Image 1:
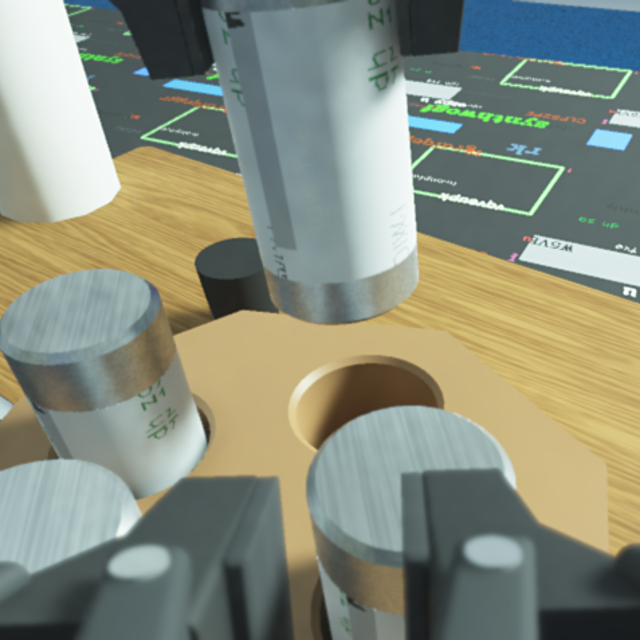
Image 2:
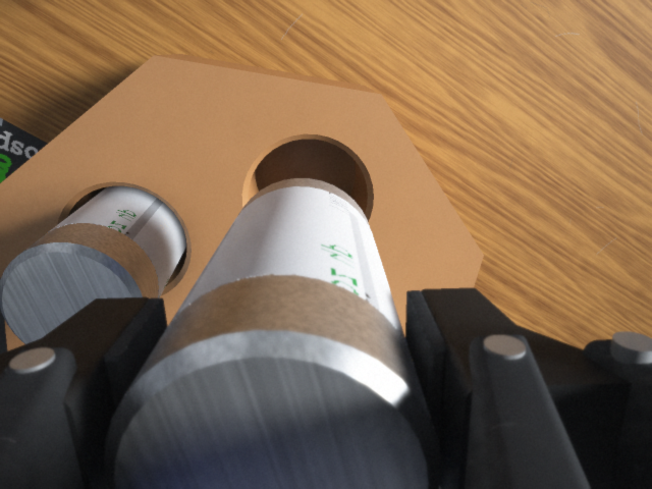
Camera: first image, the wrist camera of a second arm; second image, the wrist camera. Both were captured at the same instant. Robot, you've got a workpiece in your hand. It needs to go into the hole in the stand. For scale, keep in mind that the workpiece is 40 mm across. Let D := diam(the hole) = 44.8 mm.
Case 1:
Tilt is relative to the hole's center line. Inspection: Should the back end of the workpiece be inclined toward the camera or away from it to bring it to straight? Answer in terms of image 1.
The back end should be inclined 4° toward the camera.
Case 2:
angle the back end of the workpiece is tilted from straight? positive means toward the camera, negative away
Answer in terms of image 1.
-4°
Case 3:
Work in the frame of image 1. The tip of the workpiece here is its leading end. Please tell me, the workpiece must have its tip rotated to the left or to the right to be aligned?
To the left.
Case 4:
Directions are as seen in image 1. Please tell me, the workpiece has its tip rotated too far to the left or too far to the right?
Too far to the right.
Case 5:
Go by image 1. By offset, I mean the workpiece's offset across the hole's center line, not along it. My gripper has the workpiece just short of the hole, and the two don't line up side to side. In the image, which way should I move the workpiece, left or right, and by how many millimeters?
Right, 3.2 mm
